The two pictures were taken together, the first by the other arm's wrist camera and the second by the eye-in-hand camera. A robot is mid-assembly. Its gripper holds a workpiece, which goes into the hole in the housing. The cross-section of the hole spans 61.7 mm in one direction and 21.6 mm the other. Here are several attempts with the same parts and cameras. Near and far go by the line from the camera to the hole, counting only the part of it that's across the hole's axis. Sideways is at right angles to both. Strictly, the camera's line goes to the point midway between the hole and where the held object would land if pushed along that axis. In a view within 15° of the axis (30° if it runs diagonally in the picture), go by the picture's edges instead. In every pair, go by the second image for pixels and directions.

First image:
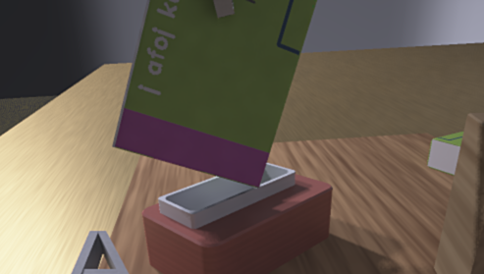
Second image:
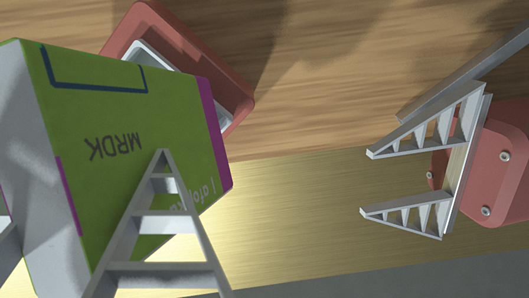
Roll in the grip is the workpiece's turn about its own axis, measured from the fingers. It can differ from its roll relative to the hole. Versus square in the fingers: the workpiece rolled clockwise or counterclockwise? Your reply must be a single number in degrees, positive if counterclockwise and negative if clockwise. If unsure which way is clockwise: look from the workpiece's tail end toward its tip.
13.0
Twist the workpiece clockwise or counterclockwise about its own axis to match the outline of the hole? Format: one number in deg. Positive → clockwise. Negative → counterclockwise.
-31.3
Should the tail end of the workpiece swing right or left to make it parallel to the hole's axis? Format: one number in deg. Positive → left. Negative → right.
-24.5
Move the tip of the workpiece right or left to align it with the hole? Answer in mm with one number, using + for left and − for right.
22.4
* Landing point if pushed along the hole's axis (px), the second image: (207, 126)
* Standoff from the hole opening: 14.6 mm

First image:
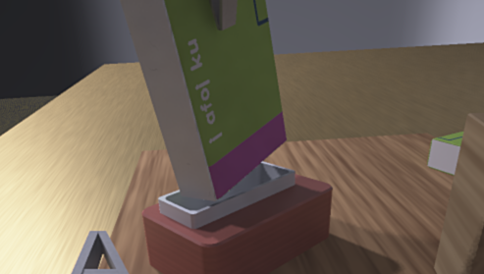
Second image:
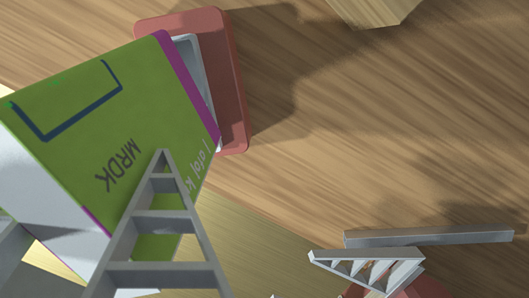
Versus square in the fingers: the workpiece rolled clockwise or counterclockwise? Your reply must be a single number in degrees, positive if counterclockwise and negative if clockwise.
21.8
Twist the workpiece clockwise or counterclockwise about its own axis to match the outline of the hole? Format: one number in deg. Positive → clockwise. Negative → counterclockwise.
11.4
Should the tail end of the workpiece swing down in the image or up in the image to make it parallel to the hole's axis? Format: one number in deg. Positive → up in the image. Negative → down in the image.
8.5
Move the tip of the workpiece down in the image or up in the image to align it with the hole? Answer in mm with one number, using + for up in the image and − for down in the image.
-4.4
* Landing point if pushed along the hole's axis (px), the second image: (184, 91)
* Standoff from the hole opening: 7.6 mm

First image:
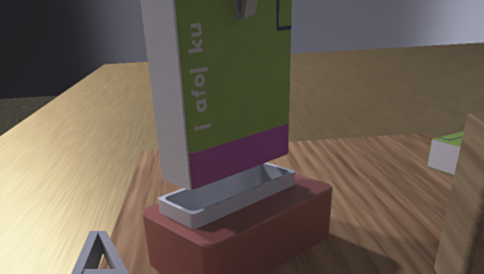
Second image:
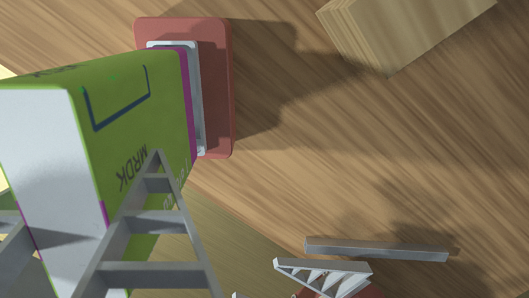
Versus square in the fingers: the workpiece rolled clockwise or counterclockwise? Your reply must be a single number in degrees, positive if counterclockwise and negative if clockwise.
0.0
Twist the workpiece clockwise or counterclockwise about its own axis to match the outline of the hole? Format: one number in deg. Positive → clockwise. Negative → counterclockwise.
0.0
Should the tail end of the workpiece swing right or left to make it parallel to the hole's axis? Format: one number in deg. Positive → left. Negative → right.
0.0
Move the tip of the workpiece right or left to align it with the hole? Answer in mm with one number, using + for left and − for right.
0.0
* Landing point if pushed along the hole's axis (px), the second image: (178, 103)
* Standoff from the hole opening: 8.8 mm

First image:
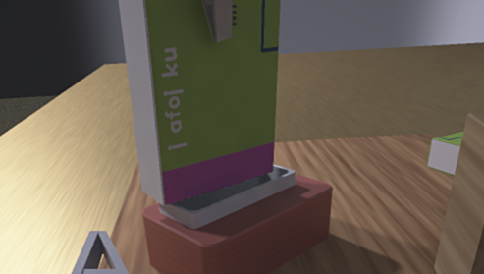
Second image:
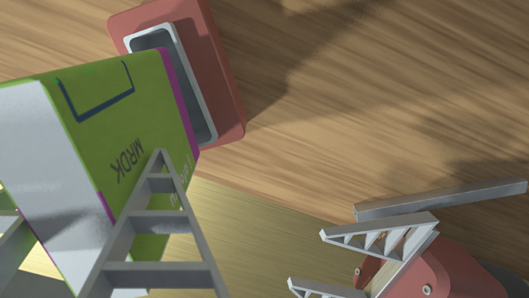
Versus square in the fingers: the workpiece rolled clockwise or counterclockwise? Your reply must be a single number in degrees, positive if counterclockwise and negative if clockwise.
10.8
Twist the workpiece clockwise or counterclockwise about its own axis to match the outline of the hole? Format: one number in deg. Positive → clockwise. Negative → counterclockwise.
-6.4
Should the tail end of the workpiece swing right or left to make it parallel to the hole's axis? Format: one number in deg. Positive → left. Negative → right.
2.6
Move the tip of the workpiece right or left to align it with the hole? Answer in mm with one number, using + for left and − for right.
-3.9
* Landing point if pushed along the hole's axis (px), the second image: (168, 108)
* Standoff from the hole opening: 2.1 mm

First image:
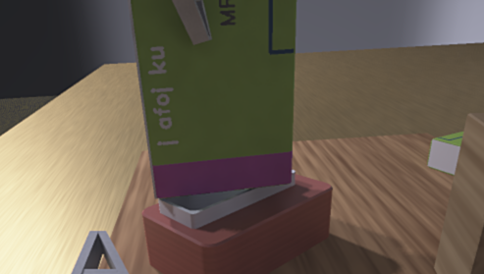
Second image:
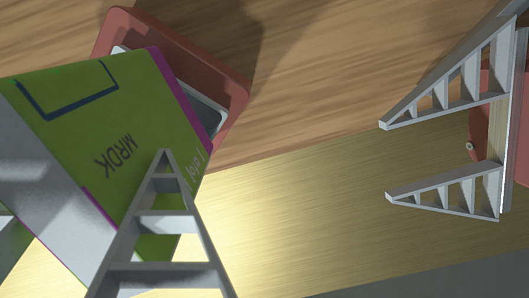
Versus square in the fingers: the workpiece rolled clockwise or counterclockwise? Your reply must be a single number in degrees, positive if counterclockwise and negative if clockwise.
24.0
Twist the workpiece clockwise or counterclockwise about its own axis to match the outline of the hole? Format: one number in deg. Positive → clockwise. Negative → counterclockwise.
-32.5
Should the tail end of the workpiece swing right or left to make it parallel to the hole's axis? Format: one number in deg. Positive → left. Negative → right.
0.0
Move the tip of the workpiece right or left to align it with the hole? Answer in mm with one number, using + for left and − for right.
4.0
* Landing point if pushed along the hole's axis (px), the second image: (172, 106)
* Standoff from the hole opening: 1.7 mm

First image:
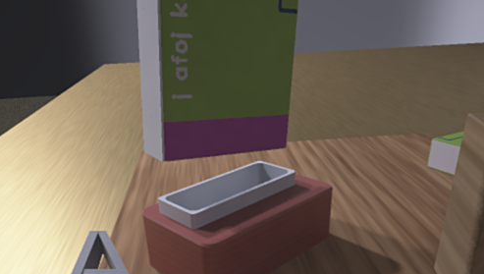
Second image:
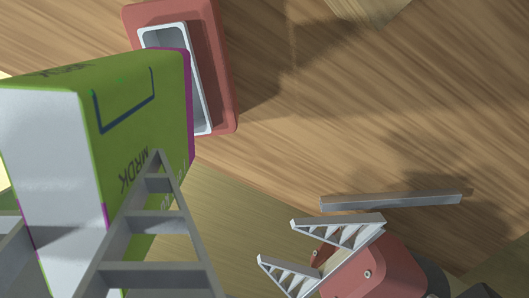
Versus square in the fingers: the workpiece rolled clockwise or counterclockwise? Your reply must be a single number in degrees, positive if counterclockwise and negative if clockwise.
-3.3
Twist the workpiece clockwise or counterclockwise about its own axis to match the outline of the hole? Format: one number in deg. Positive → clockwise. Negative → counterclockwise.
-11.4
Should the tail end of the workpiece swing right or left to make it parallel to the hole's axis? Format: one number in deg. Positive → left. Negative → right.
-1.5
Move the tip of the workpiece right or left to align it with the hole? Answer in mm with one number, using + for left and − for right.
1.0
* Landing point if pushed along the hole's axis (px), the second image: (181, 96)
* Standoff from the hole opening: 17.7 mm
